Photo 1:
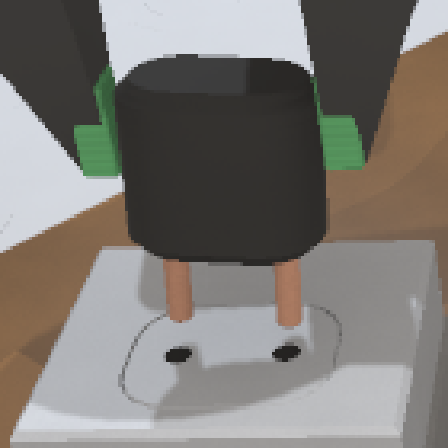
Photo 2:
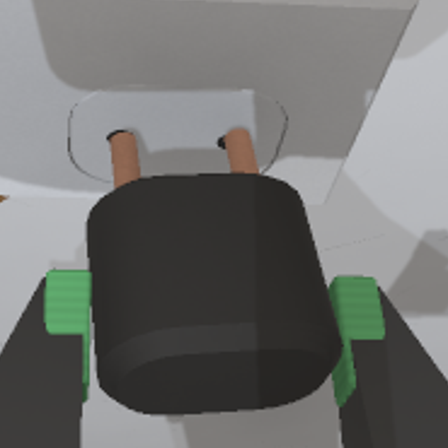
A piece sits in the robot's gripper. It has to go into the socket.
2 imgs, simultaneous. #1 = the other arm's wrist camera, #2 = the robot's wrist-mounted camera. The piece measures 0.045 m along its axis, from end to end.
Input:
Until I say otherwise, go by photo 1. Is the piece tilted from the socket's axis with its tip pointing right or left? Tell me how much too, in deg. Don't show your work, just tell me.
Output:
7° left
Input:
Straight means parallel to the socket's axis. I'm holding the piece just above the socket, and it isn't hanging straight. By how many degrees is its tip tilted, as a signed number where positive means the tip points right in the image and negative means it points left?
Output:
-7°
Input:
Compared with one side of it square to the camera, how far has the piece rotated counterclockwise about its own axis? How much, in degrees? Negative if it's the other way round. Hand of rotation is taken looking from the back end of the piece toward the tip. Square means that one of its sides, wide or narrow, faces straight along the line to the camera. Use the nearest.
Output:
-14
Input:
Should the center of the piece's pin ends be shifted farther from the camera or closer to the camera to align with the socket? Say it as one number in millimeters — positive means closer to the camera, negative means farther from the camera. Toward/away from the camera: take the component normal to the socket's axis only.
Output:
5.0
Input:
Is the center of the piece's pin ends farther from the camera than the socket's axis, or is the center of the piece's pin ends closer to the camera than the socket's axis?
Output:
farther
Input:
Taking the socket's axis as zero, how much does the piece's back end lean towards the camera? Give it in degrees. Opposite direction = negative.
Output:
-5
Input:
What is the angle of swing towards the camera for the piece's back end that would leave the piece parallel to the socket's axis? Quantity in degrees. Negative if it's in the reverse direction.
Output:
5
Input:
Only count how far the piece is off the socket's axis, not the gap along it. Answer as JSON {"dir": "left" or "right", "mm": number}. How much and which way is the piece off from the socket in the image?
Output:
{"dir": "right", "mm": 1.7}
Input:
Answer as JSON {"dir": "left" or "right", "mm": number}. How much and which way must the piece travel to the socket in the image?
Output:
{"dir": "left", "mm": 1.7}
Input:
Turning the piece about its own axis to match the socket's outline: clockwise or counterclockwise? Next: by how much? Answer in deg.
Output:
0°
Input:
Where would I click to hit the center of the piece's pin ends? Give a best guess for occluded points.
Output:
(235,320)
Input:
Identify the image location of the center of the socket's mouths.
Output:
(232,353)
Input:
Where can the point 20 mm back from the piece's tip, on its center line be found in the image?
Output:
(228,215)
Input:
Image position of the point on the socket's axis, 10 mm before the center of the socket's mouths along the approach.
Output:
(221,306)
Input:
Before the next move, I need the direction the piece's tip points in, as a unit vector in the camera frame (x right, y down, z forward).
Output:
[-0.01, 0.87, 0.49]
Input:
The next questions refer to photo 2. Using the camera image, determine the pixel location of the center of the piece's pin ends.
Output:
(180,137)
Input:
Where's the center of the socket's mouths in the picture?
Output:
(175,140)
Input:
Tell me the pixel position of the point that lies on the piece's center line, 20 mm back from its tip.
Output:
(197,234)
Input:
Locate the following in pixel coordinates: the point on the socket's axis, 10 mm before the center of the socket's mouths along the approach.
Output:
(177,189)
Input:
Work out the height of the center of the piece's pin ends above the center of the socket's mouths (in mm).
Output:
3.2
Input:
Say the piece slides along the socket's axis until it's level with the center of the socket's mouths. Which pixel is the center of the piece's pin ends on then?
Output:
(179,121)
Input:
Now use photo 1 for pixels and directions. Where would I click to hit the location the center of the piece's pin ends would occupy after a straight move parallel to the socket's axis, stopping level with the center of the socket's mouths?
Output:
(238,335)
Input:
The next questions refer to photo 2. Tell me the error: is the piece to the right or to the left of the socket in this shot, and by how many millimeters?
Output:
To the right, 0.7 millimeters
